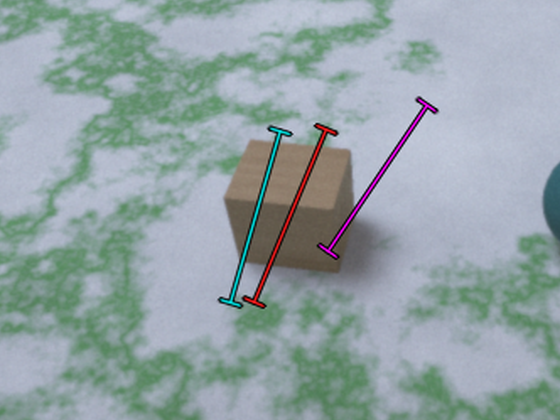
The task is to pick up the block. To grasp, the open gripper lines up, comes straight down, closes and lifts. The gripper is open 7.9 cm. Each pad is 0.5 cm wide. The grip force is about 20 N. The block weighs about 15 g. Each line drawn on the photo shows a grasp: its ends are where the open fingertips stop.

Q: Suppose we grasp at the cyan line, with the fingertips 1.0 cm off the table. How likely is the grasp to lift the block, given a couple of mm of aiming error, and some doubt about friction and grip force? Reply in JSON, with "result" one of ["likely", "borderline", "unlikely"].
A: {"result": "likely"}
